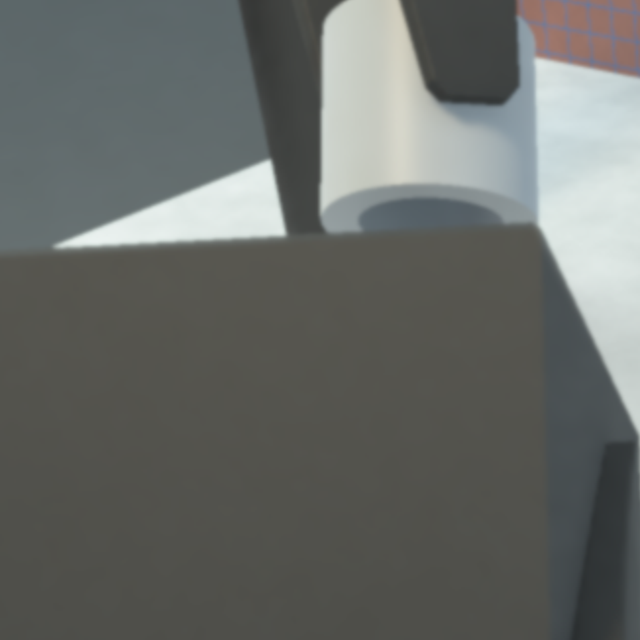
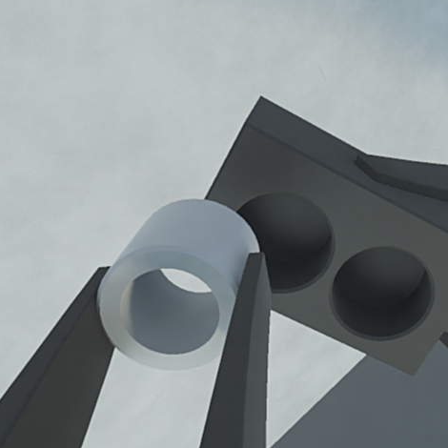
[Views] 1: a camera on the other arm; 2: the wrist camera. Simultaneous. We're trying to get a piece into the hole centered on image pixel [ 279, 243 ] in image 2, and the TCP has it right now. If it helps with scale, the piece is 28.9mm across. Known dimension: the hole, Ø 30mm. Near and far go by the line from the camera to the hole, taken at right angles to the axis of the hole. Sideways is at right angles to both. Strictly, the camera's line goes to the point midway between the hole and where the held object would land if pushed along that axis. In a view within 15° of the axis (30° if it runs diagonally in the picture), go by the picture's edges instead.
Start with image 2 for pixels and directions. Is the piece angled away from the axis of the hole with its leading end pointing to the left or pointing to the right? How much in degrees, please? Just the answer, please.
0 deg
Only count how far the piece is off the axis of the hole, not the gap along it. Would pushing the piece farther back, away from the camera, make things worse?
No
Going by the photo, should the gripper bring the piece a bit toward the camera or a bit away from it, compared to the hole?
A bit away from the camera, 2.9 mm.
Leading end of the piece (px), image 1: (432, 224)
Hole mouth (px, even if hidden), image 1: (395, 400)
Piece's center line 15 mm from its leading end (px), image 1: (431, 123)
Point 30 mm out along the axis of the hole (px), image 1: (395, 166)
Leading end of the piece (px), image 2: (198, 255)
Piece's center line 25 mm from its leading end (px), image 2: (174, 304)
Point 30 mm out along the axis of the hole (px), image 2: (268, 290)
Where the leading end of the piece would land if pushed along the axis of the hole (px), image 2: (219, 213)
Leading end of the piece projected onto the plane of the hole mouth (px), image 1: (432, 433)
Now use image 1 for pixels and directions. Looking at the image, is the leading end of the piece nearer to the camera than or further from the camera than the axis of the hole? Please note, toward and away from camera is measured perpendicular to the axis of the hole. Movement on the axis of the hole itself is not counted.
Further
